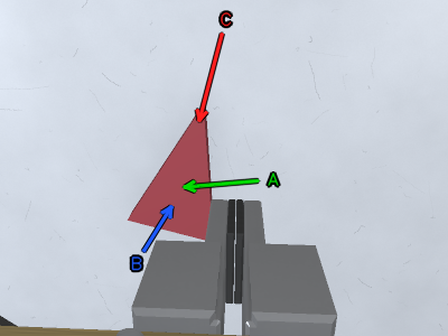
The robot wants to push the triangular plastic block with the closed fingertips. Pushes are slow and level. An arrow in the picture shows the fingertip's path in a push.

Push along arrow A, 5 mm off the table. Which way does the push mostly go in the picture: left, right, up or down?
left

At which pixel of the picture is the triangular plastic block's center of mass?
(182, 188)

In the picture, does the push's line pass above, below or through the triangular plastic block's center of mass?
Through it

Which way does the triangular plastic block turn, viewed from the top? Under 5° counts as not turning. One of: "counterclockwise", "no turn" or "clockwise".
no turn
